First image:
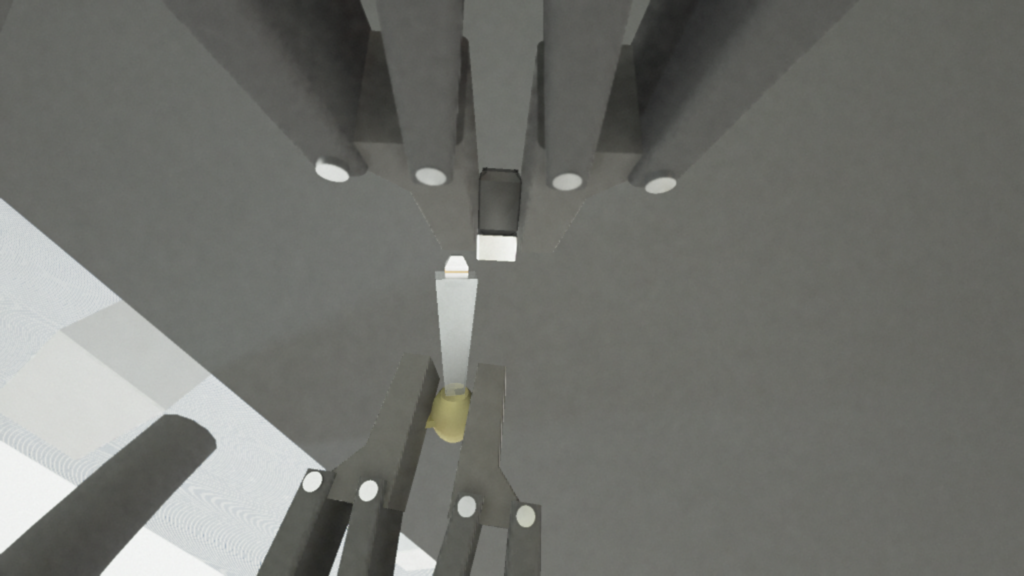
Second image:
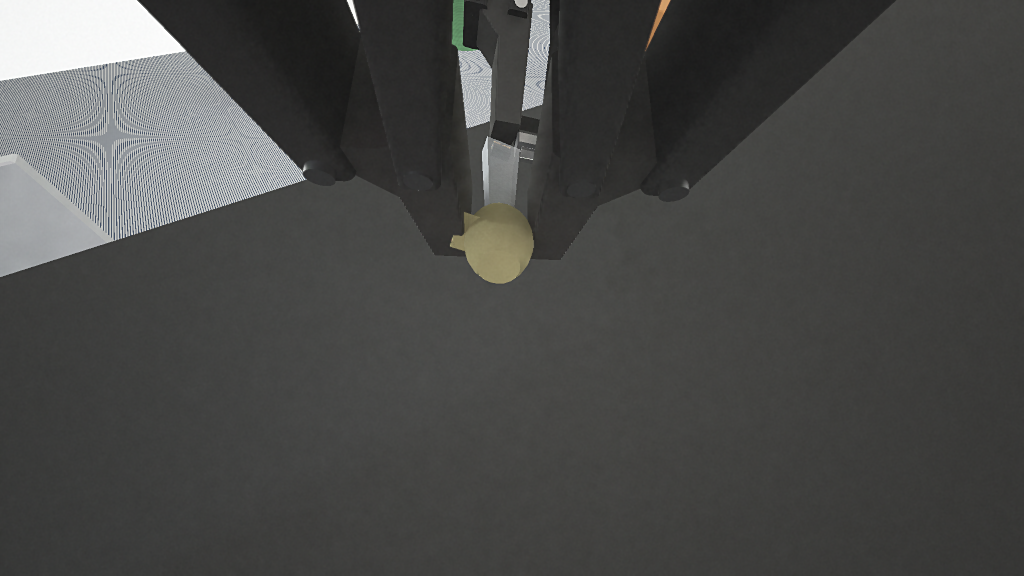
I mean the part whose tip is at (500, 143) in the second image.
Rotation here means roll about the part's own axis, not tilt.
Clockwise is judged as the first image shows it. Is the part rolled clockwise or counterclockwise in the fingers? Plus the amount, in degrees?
counterclockwise, 19°
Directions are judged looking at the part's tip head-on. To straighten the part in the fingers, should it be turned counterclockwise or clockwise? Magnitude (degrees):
clockwise, 19°
